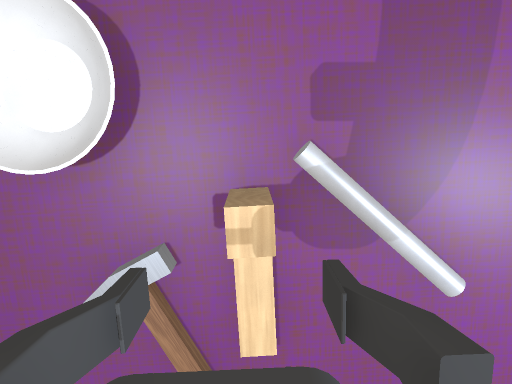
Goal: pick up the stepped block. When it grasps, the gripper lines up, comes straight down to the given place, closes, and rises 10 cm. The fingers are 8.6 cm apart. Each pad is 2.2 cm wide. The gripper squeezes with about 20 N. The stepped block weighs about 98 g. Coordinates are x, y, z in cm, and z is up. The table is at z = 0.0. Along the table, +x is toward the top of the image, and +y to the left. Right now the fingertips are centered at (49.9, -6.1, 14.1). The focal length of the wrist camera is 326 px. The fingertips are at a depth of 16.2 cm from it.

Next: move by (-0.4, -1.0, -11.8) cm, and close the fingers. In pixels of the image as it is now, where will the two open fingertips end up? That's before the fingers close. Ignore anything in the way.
(202, 227) and (303, 223)

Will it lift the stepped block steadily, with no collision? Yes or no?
Yes
